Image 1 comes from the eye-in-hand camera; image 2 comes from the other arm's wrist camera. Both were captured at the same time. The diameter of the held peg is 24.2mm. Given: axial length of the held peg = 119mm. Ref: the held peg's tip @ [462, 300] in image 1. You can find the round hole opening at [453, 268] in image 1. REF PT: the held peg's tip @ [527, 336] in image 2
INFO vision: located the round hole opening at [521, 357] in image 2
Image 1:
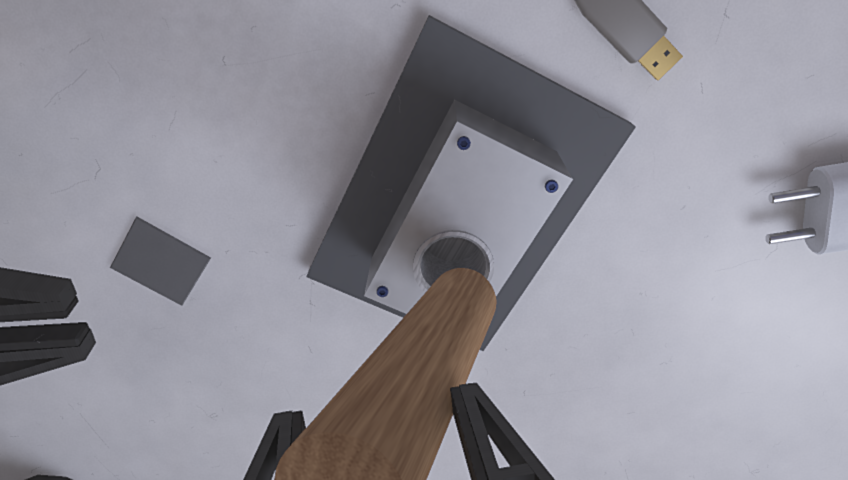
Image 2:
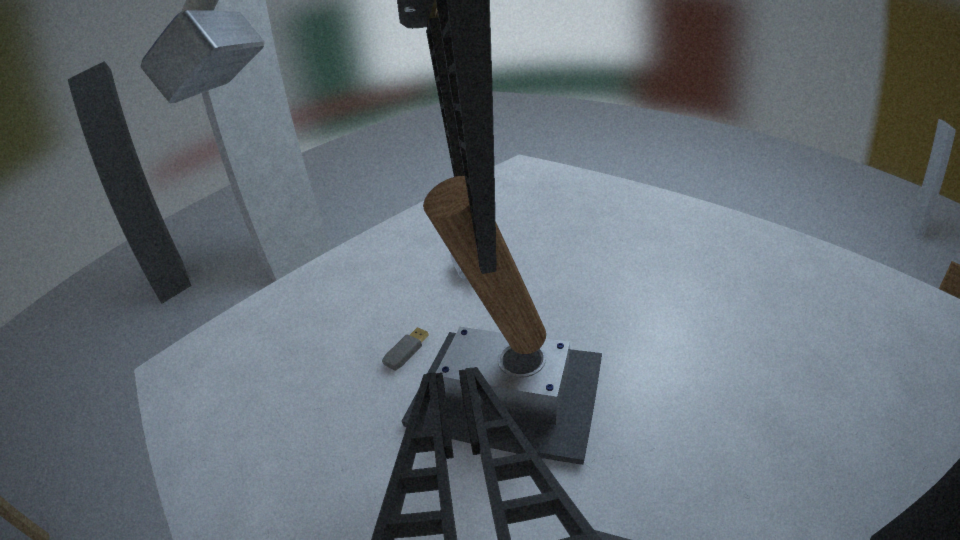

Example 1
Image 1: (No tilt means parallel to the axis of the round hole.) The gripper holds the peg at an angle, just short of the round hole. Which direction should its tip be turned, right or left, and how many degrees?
Left, 11.3 degrees
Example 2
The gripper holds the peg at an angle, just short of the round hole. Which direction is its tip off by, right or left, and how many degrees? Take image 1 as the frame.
Right, 11.3 degrees
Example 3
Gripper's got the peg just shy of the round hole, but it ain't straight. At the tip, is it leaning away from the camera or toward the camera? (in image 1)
Away
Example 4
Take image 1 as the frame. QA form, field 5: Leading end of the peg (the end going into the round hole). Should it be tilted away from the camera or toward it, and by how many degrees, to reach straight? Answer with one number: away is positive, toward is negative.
-17.3°
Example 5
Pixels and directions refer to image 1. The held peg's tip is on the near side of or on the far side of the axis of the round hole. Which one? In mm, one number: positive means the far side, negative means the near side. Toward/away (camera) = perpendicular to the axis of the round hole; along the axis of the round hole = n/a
5.2
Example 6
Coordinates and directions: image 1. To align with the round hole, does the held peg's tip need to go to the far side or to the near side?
Near side
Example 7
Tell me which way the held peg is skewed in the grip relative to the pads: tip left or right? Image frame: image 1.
Right
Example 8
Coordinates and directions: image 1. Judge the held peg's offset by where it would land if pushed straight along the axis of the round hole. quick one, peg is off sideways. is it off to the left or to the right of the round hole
to the right
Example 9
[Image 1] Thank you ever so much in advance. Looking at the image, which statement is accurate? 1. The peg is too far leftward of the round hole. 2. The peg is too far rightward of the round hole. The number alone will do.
2
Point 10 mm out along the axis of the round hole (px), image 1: [454, 281]
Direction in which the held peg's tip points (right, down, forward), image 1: [0.24, -0.18, 0.96]
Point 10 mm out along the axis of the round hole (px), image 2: [520, 347]
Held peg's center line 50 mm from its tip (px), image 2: [503, 292]
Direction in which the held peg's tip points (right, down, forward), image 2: [0.34, 0.60, 0.72]
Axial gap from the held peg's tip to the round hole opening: 14.8 mm
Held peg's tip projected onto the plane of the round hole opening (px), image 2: [528, 352]
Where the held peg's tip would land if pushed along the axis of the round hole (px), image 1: [461, 279]
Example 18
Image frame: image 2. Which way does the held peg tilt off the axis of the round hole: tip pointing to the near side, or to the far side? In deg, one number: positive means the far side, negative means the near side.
15.8
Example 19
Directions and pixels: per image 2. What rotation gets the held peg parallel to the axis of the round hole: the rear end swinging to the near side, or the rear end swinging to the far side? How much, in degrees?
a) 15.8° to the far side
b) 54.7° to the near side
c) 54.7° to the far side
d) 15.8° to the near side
a
